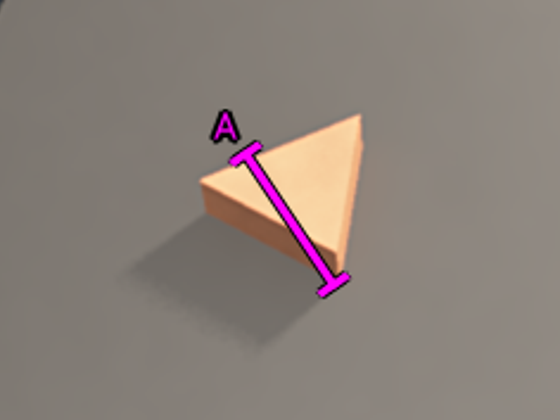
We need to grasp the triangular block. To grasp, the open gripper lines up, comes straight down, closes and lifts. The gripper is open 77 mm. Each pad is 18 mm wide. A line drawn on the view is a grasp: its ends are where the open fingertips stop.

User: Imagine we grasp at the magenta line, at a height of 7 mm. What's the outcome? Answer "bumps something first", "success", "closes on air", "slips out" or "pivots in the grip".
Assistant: success
